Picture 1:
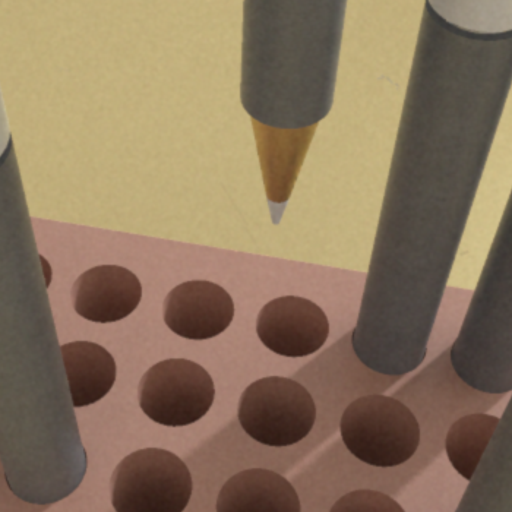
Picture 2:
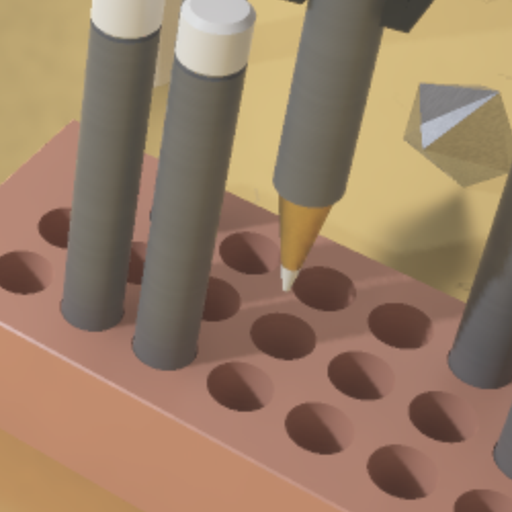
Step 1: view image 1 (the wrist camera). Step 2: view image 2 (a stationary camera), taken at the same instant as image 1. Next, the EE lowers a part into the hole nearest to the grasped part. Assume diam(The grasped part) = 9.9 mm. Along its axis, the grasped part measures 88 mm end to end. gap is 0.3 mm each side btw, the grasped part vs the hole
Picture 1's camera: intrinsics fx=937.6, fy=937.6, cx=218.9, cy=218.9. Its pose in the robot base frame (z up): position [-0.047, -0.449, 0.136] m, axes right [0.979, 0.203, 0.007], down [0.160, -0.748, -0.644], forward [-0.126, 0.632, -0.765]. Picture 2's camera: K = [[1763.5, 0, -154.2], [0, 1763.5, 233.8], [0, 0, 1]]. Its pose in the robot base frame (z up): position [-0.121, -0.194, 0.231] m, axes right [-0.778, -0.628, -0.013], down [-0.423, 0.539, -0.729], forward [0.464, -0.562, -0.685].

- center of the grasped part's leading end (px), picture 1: (275, 221)
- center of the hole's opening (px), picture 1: (292, 325)
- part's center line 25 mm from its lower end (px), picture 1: (289, 64)
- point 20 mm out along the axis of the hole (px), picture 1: (303, 236)
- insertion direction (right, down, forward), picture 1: [-0.01, 0.64, 0.76]
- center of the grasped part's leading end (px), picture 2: (286, 289)
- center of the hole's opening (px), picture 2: (240, 386)
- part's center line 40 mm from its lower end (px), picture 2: (333, 72)
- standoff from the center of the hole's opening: 23 mm
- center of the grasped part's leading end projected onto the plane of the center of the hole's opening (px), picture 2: (262, 393)
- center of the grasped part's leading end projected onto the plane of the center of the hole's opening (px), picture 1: (267, 325)
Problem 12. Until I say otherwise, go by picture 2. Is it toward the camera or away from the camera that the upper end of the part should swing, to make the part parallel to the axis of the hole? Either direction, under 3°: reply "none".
none
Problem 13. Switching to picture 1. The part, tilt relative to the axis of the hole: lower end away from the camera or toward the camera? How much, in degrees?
toward, 0.3°
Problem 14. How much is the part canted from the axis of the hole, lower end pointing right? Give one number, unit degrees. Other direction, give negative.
-0.2
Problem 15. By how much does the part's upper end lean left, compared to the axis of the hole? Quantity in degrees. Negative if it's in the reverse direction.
-0.2
